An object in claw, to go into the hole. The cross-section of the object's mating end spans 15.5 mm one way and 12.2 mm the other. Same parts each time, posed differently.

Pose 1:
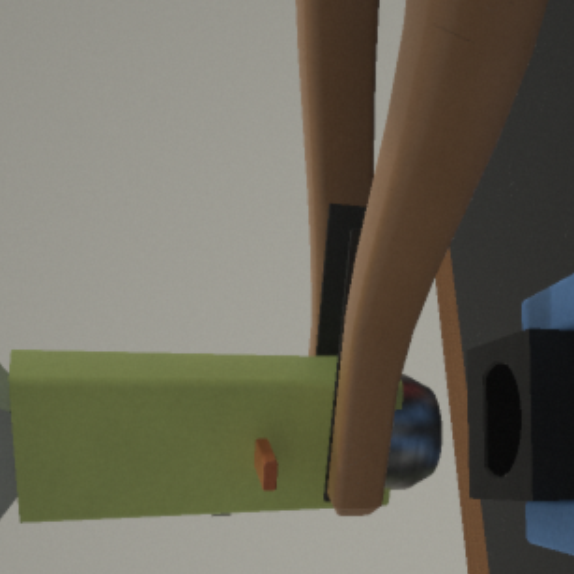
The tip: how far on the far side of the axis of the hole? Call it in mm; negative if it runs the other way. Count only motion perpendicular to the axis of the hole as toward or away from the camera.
0.9
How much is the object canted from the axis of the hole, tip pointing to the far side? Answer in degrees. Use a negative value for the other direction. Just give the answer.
1
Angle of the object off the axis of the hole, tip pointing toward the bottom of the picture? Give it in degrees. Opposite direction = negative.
-1

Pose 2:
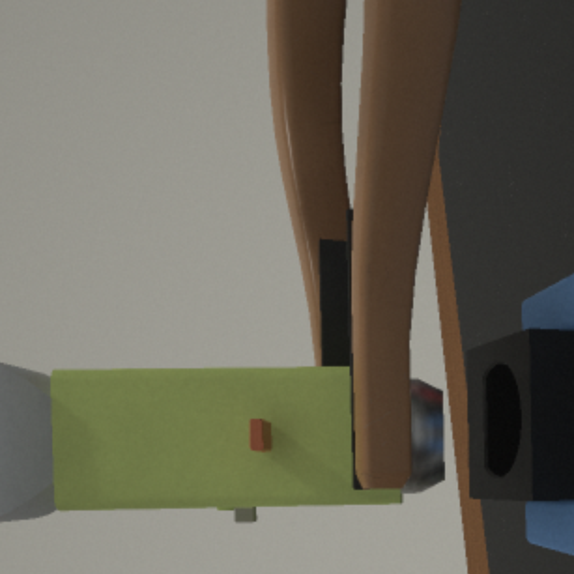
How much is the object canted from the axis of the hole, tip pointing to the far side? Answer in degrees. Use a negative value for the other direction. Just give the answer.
-20
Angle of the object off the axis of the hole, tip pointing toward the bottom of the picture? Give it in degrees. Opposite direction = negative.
-1

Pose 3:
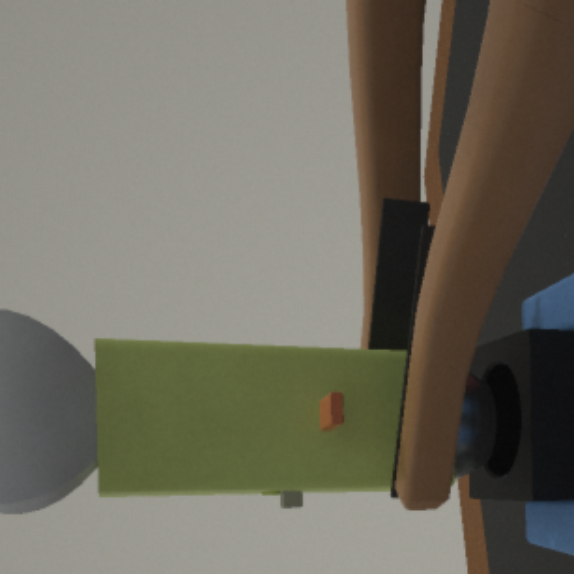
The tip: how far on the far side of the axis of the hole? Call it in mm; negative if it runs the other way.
2.5
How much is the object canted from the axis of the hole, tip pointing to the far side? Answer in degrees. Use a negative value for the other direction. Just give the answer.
0
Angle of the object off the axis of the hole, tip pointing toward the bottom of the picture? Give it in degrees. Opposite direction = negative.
0

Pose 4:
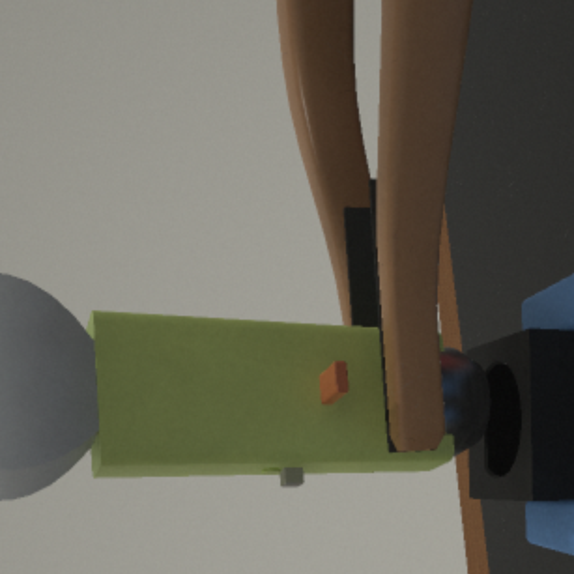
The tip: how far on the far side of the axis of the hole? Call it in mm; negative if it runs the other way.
4.8
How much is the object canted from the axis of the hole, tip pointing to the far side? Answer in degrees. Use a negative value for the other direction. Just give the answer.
6
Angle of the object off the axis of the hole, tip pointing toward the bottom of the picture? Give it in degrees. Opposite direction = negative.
0

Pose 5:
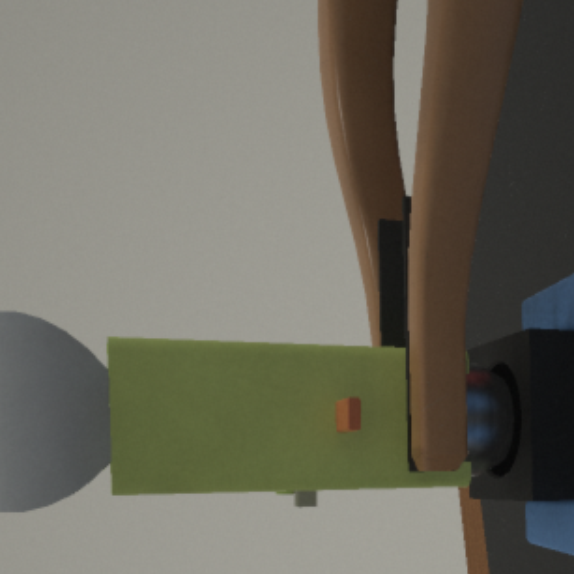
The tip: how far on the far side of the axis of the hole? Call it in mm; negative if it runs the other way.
0.0
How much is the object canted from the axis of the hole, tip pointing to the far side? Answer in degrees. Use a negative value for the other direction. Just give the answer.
0
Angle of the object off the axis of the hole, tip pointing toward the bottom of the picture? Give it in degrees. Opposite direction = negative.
0

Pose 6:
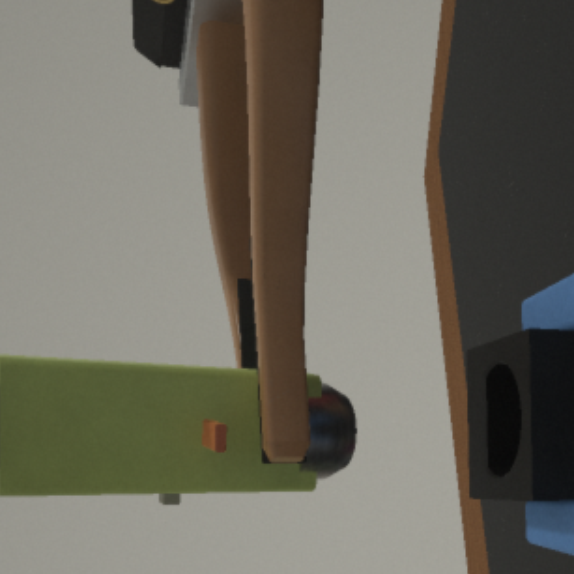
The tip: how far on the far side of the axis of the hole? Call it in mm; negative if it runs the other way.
30.0
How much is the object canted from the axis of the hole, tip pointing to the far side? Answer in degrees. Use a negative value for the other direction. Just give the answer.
11
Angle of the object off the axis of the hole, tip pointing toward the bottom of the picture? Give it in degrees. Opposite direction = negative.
1
